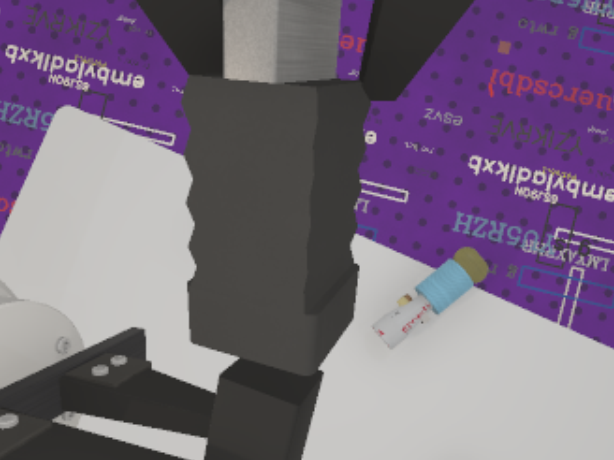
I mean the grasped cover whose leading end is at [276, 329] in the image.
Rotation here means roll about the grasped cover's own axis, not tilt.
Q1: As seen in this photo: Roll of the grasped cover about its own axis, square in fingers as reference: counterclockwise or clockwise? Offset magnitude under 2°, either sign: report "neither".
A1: clockwise
